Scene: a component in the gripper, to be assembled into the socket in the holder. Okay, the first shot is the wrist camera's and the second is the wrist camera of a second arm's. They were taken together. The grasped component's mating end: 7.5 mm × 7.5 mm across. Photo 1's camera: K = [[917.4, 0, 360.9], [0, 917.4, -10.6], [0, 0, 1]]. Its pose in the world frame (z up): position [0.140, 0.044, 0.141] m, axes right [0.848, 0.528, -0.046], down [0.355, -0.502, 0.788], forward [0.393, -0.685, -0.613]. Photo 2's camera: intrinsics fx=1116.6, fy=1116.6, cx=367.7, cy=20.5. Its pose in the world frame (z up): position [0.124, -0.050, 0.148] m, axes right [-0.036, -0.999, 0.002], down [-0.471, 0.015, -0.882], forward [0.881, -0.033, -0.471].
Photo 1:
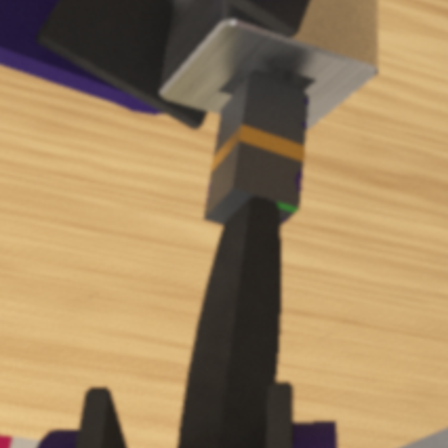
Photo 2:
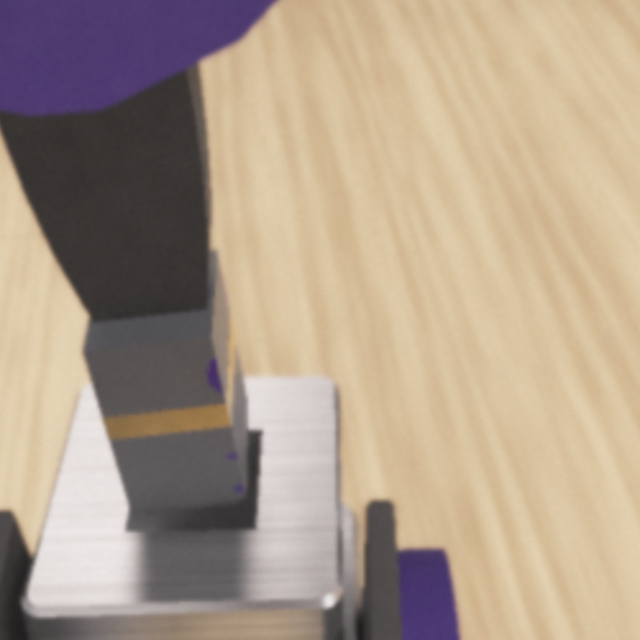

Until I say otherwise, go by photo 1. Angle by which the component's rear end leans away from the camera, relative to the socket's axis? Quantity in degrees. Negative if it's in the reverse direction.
-7
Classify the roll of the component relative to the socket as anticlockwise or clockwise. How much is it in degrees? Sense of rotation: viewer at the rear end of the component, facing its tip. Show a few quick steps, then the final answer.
Across its tip, its midline runs from (244, 81) to (288, 97)
Matched to the socket, that would run from (244, 81) to (288, 98)
So it's rolled about 2° anticlockwise
Final answer: anticlockwise, 2°
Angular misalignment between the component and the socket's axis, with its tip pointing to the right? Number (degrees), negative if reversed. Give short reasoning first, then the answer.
Tip at (266, 90)
30 mm back along its center line: (233, 350)
If it were straight, that would be at (244, 363)
The difference has a component of 12.1 px to the left
At about 10.71 px/mm, that's 12.1 / 10.71 = 1.1 mm
Its rear end leans asin(1.1 / 30) = 2° that way, so its tip points to the right
Final answer: +2
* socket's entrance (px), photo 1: (266, 85)
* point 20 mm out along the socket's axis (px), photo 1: (253, 255)
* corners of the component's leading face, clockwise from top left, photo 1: (254, 68), (299, 85), (277, 110), (233, 94)
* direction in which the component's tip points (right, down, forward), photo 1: [0.03, -0.73, 0.69]
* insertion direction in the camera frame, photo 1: [0.01, -0.81, 0.59]
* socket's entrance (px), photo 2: (197, 478)
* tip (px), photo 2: (196, 471)
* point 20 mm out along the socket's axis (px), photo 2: (177, 234)
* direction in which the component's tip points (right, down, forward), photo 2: [0.09, 0.86, 0.50]
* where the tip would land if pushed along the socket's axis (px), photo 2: (196, 478)
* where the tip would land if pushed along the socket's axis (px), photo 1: (266, 85)
